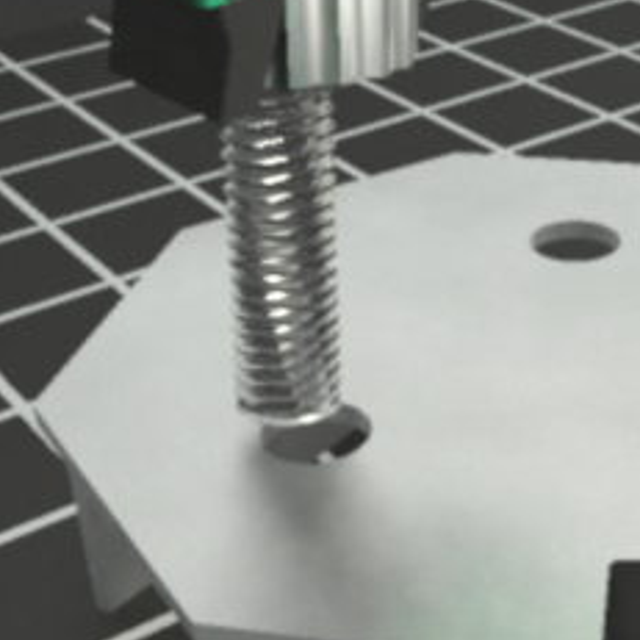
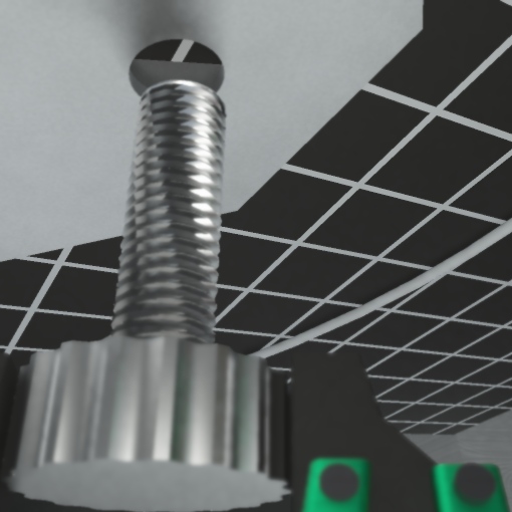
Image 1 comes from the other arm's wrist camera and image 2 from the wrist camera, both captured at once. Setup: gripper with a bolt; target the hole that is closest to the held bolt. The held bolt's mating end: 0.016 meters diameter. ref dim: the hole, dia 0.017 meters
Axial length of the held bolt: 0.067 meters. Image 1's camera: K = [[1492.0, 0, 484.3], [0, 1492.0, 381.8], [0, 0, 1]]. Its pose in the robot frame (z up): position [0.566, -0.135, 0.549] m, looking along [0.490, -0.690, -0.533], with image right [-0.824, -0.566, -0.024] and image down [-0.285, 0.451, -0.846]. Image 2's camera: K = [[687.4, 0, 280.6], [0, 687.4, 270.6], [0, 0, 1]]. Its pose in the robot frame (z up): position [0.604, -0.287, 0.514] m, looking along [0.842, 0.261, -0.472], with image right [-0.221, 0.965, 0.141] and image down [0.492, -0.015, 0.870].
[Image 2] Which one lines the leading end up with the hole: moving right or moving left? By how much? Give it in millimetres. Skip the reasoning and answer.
Left, 0.5 mm

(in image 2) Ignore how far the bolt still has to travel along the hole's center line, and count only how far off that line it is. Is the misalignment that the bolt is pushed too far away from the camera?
Yes

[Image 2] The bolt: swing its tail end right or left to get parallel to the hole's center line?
Right

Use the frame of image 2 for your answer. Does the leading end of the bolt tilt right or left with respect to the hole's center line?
Right

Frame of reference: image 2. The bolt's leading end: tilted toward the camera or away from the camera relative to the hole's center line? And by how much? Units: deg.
Toward, 1 deg
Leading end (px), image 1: x=288, y=405
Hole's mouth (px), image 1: x=315, y=431
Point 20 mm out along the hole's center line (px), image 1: x=304, y=315
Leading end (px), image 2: x=183, y=108
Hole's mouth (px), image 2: x=177, y=75
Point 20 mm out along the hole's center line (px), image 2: x=185, y=165
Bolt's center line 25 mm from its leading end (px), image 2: x=172, y=226
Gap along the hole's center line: 3.9 mm
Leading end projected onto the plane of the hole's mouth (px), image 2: x=181, y=91
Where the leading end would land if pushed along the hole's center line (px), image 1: x=291, y=427
